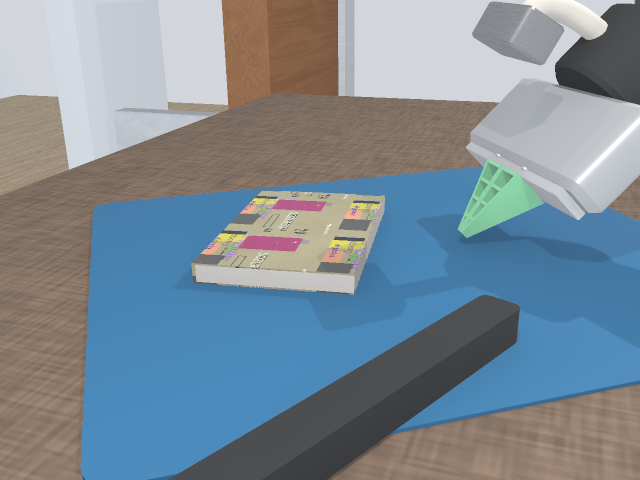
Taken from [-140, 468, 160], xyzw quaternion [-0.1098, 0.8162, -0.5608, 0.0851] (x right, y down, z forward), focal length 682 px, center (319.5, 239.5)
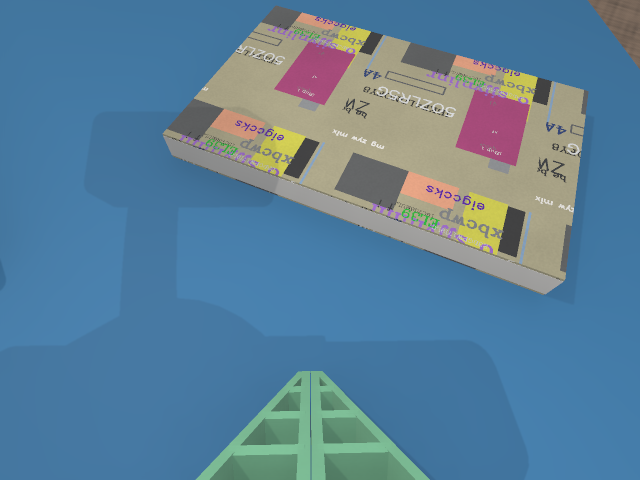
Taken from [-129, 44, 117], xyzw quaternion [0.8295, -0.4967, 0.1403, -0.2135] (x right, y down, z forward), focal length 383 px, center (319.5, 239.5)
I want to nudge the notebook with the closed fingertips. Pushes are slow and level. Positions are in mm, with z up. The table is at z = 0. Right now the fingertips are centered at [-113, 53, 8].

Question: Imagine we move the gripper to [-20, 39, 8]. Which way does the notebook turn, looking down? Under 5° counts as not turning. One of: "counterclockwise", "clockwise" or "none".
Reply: counterclockwise

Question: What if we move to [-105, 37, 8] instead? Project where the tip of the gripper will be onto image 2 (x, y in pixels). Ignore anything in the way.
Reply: [374, 381]

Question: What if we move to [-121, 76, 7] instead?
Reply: [222, 365]
